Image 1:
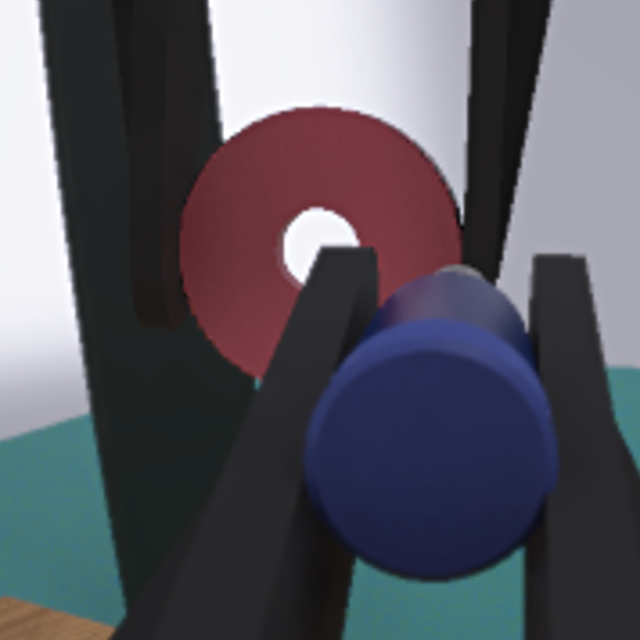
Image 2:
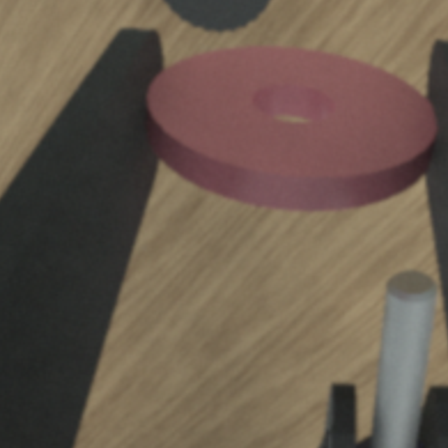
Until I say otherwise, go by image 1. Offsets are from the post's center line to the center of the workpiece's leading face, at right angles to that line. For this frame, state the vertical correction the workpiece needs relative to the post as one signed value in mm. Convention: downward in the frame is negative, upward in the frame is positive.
-3.1 mm
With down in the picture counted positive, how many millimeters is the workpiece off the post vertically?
-3.1 mm
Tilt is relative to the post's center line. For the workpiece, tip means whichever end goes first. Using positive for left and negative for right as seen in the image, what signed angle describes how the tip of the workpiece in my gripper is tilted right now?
4°
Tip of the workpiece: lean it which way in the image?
Right
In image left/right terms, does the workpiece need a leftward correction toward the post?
No
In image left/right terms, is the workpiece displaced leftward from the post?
Yes
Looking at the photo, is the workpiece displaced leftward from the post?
Yes
